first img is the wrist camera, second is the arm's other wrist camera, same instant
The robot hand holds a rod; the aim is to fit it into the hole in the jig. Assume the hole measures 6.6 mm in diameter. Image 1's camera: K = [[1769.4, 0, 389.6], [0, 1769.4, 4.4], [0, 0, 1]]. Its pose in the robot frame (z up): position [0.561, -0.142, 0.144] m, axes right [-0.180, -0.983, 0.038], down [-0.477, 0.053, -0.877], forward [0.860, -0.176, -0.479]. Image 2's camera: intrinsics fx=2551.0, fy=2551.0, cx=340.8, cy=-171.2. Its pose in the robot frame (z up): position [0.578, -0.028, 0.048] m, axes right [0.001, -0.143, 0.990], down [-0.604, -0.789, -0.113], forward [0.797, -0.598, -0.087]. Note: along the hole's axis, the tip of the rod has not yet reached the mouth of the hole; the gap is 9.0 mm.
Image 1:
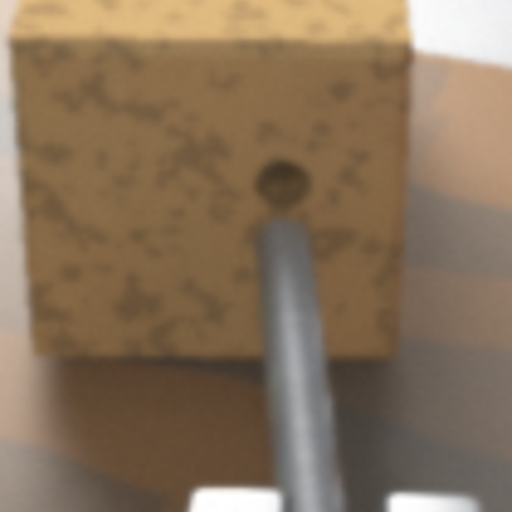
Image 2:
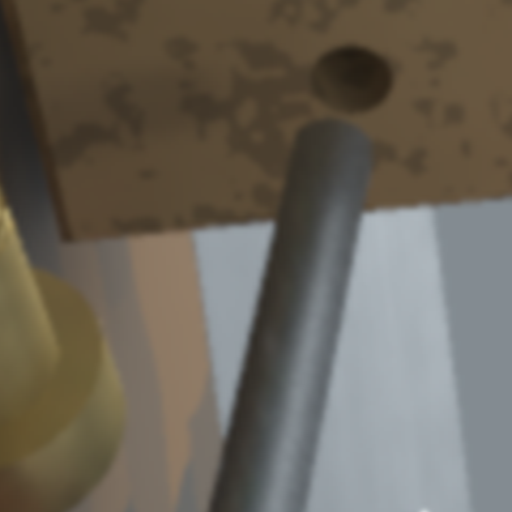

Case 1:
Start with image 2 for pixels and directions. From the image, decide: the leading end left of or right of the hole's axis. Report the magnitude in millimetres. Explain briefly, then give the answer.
Leading end at (333,149), hole at (351,80)
Gap along the axis ≈ 9.0 mm
Pushed straight in, it lands at (336,81)
Its miss has a component of 15.0 px left
Scale that way ≈ 12.6 px/mm
Offset = 15.0 / 12.6 = 1.2 mm
So: 1.2 mm left
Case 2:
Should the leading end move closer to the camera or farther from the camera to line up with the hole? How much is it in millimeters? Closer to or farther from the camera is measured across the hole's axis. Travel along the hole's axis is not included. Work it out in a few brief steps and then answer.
Image 2: leading end at (333,149), hole at (351,80)
Image 1: leading end at (282,240), hole at (283,185)
Let g be the gap along the axis, d the offset away from image 2's camera, and s the offset to the right in image 2
s ≈ -1.2 mm
In image 2 it looks 5.3 mm out along the axis: 0.57 g + 0.82 d = 5.3
In image 1 it looks 0.0 mm across the axis (right is positive): 0.99 d + 0.16 s = 0.0
Solving: g = 9.0 mm, d = 0.2 mm
So: 0.2 mm closer
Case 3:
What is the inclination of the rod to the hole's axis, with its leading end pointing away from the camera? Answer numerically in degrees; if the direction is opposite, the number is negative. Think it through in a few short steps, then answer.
Leading end at (333,149)
30 mm back along its center line: (269,451)
If it were straight, that would be at (322,419)
The difference has a component of 38.0 px farther from the camera
At about 11.42 px/mm, that's 38.0 / 11.42 = 3.3 mm
Its tail end leans asin(3.3 / 30) = 6° that way, so its leading end points closer to the camera
So: -6
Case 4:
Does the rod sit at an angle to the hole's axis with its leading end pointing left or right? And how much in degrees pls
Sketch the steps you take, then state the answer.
Leading end at (333,149)
30 mm back along its center line: (269,451)
If it were straight, that would be at (322,419)
The difference has a component of 52.0 px left
At about 15.06 px/mm, that's 52.0 / 15.06 = 3.5 mm
Its tail end leans asin(3.5 / 30) = 7° that way, so its leading end points right
So: 7 degrees right
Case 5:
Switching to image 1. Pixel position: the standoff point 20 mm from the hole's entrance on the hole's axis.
(280,294)
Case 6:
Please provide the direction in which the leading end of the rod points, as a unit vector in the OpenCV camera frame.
[-0.12, -0.59, 0.80]
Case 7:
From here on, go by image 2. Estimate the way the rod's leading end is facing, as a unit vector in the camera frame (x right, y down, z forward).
[0.14, -0.57, 0.81]
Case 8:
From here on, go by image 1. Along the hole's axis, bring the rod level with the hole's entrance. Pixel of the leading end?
(283,194)
